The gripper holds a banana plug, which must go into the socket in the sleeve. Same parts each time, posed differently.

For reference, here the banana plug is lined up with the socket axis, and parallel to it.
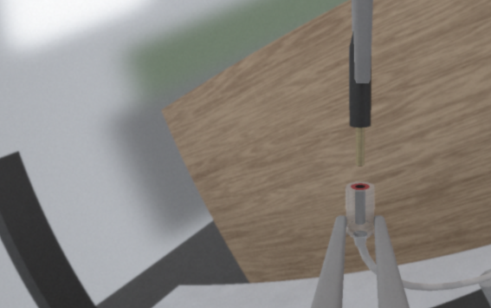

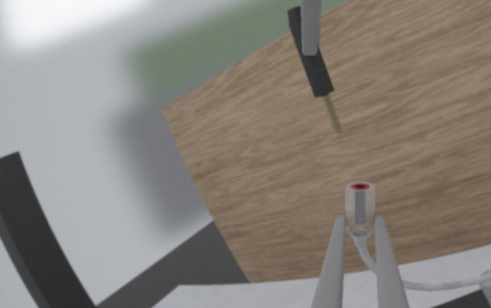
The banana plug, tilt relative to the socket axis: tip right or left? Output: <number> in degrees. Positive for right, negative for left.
+20

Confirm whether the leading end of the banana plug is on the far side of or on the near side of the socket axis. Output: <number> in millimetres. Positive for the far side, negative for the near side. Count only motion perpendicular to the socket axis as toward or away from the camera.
+5.6

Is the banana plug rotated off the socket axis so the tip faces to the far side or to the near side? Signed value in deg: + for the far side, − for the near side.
-1

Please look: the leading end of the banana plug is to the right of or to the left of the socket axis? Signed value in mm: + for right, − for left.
-9.3

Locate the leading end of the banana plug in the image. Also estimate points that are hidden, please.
[338, 132]

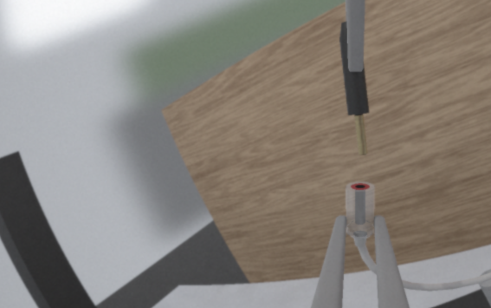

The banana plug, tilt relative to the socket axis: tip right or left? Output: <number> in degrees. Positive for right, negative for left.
+7

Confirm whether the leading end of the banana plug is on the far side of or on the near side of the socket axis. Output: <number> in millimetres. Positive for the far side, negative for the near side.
+0.2

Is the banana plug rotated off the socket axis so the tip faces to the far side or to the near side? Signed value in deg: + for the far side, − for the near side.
-6

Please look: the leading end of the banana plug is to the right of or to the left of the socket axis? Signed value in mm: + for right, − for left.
+1.4

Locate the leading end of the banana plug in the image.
[363, 154]

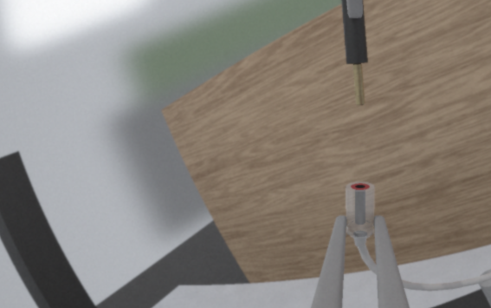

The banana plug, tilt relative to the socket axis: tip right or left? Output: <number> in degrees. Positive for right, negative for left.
+5

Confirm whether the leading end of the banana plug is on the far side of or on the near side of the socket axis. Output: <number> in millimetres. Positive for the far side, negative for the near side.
+1.7

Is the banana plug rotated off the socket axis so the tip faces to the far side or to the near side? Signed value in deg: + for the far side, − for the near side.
-5

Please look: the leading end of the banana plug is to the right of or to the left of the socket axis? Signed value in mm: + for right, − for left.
+0.2

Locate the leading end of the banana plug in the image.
[360, 105]

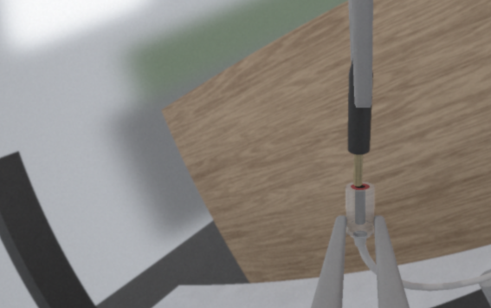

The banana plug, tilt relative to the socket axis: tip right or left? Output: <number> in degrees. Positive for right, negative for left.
-1

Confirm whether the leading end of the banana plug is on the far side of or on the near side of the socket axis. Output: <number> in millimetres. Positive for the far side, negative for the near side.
-1.6

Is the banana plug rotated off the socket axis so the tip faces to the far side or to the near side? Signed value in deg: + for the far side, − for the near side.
+14

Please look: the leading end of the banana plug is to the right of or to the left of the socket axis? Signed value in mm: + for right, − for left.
-1.1

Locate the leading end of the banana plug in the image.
[357, 184]
